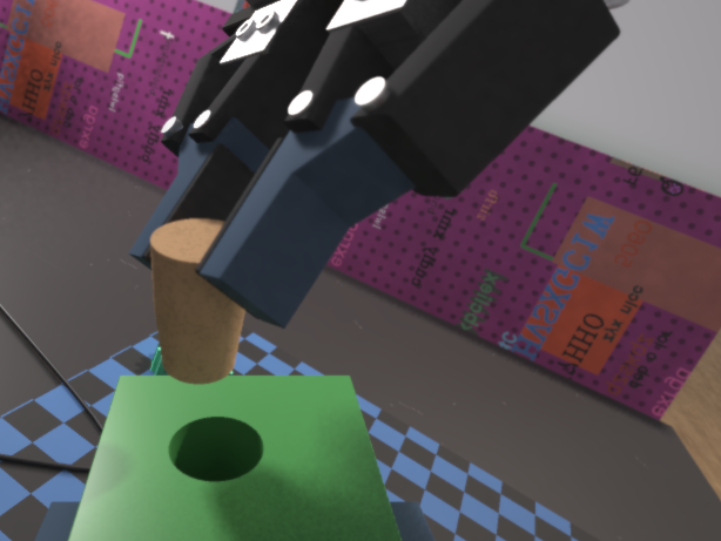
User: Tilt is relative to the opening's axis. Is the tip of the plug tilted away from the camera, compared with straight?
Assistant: Yes

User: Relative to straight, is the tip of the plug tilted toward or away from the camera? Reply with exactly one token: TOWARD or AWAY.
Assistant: AWAY

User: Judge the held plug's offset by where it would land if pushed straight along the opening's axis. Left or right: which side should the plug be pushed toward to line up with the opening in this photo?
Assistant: right

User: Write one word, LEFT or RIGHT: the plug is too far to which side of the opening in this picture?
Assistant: LEFT

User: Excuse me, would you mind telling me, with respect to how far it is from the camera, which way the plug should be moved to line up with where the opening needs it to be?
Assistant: Nearer the camera

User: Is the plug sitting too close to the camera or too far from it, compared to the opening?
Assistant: Too far

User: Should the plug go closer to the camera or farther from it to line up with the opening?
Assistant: Closer

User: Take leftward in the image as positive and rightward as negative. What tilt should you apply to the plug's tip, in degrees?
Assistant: -2°

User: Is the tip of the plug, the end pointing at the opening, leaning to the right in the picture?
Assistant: No

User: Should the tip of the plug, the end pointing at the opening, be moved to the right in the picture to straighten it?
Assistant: Yes
